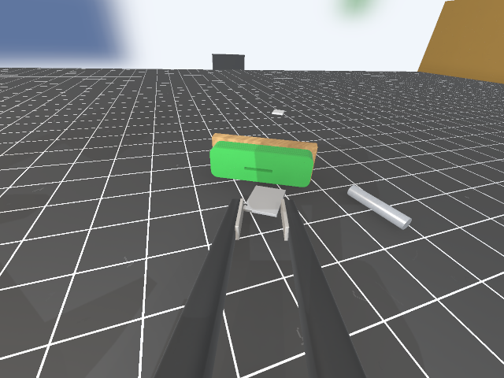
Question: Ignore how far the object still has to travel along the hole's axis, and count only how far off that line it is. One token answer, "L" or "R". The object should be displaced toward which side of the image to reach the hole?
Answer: L

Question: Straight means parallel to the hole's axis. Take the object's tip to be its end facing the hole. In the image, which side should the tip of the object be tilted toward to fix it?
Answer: Left

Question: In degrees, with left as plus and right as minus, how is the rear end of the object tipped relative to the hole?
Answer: +8°

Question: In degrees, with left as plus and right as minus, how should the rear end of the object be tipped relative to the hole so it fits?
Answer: -8°
